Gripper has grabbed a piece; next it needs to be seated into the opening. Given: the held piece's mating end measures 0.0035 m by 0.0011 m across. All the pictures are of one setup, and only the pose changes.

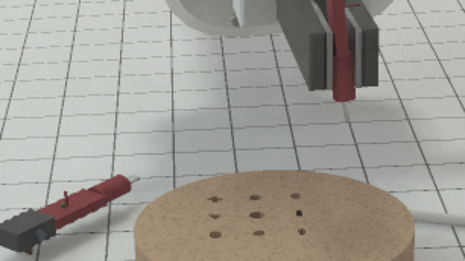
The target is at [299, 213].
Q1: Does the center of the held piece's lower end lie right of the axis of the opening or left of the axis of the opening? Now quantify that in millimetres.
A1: Right, 13 mm
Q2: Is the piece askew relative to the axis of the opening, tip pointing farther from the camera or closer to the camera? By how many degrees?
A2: Closer, 7°

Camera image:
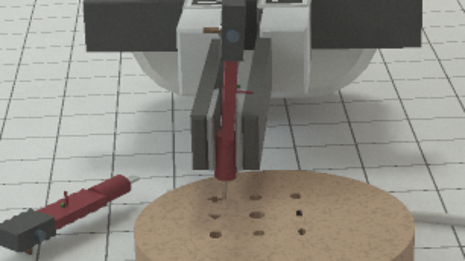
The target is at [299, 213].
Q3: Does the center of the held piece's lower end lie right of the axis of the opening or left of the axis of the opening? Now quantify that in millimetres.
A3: Left, 20 mm
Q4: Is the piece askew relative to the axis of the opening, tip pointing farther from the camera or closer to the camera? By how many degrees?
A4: Closer, 1°

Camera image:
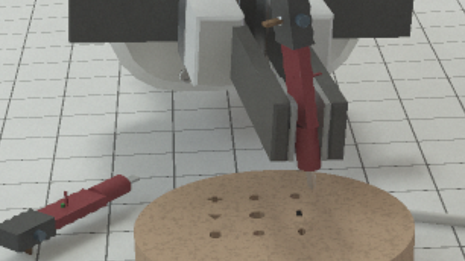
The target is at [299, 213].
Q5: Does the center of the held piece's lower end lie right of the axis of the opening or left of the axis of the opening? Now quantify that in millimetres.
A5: Right, 4 mm

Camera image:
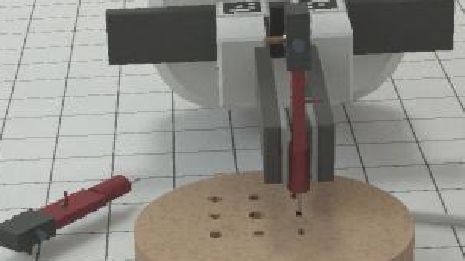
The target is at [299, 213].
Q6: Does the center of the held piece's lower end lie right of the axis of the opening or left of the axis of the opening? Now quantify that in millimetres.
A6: 0 mm
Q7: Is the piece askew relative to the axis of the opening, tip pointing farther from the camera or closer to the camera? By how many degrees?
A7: 0°

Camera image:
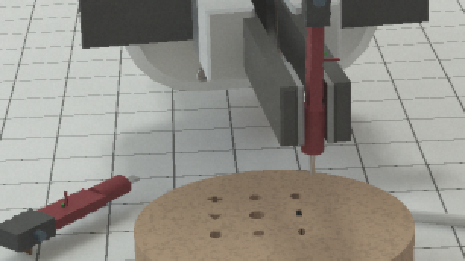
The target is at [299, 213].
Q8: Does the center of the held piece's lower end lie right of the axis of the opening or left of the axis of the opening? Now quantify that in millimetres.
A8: Right, 3 mm
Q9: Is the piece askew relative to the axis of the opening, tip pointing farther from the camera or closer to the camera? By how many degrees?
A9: Closer, 1°

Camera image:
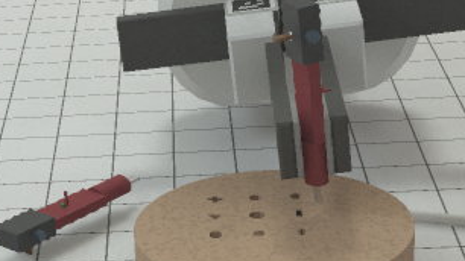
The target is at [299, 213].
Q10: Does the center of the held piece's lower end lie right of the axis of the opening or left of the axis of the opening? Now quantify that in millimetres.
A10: Right, 5 mm

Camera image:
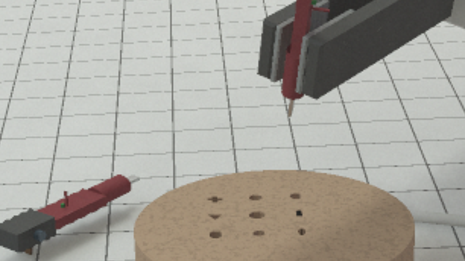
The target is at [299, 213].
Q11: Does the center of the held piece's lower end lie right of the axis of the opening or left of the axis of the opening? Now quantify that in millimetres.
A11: Left, 2 mm
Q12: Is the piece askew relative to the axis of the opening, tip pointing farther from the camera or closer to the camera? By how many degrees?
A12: Farther, 9°

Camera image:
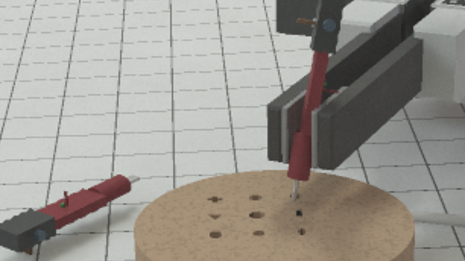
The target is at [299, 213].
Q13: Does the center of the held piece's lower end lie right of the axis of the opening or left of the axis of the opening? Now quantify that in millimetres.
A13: Left, 2 mm
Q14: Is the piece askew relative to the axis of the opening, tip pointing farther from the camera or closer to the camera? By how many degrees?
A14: Closer, 13°
